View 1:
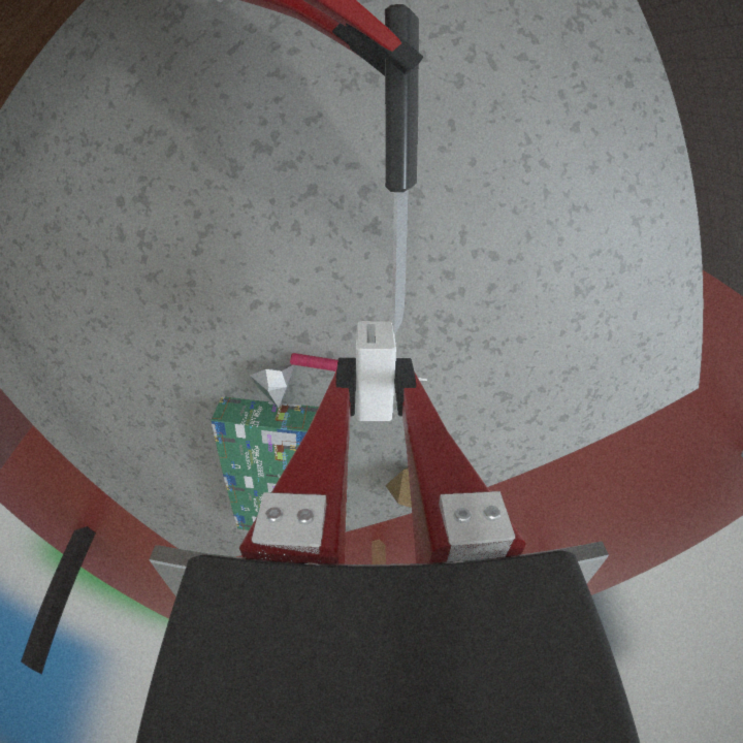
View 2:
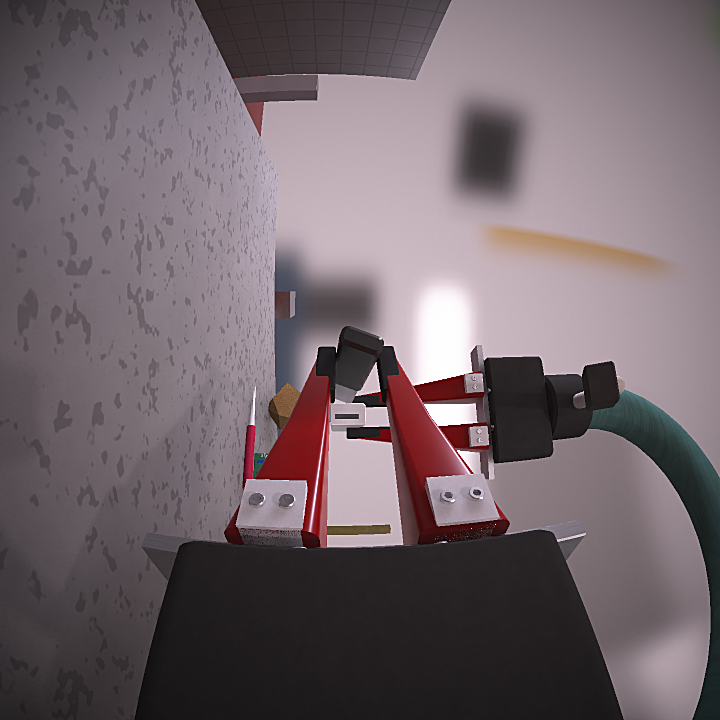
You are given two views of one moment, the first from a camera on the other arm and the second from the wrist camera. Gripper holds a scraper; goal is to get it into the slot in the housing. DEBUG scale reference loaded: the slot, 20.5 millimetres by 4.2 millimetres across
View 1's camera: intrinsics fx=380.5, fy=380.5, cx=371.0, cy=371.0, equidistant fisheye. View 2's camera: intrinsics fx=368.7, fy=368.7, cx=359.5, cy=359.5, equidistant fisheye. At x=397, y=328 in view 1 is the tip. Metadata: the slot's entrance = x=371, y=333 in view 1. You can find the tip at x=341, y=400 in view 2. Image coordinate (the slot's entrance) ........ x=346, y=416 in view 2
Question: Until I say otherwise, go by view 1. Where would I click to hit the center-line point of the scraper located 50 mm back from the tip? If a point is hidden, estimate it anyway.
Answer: x=400, y=233
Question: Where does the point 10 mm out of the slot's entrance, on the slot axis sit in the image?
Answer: x=371, y=314
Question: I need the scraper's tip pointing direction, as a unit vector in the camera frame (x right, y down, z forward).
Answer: [0.01, 0.80, 0.60]
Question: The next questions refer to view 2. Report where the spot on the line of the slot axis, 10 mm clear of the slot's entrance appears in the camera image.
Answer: x=347, y=414
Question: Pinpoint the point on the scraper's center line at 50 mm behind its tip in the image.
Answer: x=345, y=387
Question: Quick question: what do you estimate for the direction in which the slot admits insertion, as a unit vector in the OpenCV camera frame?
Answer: [-0.06, 0.32, 0.95]
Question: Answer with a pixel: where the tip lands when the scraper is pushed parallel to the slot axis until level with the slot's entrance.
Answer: x=341, y=400
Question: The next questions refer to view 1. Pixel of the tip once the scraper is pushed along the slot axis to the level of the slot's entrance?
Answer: x=397, y=329
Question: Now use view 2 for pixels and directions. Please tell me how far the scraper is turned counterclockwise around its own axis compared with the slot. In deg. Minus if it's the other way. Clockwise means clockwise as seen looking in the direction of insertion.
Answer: -20
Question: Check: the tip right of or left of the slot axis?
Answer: left
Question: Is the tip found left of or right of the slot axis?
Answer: left
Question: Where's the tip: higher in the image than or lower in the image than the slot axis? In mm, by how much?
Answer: higher, 14 mm
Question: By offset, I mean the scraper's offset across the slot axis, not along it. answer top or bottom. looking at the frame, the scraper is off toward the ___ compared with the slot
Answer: top
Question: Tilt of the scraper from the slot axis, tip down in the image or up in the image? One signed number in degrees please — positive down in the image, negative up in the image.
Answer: -1
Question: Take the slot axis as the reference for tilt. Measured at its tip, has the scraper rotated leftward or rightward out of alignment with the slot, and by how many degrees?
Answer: Leftward, 3°
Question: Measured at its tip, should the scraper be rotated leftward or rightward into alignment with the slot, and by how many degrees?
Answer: Rightward, 3°
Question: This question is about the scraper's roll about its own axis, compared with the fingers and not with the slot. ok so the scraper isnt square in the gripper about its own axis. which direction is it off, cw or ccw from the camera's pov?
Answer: cw
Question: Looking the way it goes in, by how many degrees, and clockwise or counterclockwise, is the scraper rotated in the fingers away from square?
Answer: It's rotated 20° clockwise away from square.
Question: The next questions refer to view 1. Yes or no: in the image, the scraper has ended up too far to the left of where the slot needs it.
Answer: No
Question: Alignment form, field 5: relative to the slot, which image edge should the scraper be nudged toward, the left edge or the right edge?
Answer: Left edge
